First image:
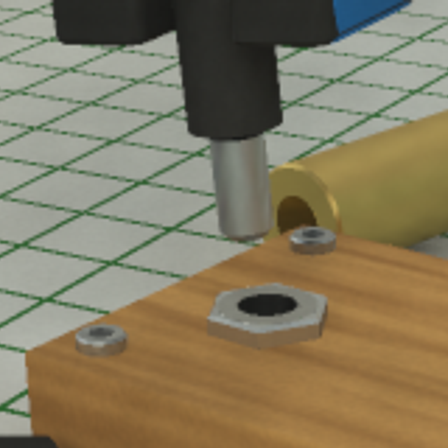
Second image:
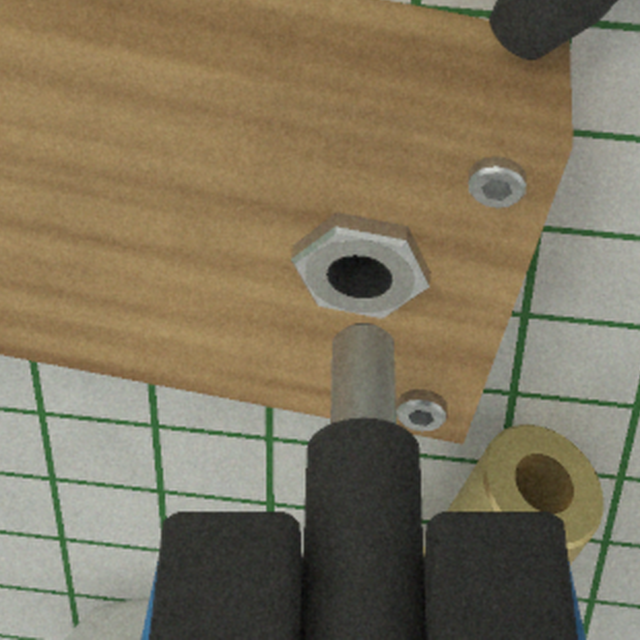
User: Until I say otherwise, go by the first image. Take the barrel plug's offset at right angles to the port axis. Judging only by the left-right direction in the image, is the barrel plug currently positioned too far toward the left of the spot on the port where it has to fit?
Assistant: Yes
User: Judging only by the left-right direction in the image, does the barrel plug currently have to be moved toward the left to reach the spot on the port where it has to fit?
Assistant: No
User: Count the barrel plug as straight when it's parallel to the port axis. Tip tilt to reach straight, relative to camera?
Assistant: 3° away from the camera.
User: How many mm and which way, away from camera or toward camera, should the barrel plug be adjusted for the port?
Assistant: 1 mm away from the camera.
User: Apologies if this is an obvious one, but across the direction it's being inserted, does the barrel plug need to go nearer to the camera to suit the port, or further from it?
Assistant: further
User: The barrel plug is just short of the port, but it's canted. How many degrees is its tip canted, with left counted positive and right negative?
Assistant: -5°
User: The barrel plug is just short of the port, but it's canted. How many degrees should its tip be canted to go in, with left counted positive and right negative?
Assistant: +5°
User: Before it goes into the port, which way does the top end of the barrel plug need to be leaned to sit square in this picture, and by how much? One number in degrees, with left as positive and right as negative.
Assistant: -5°
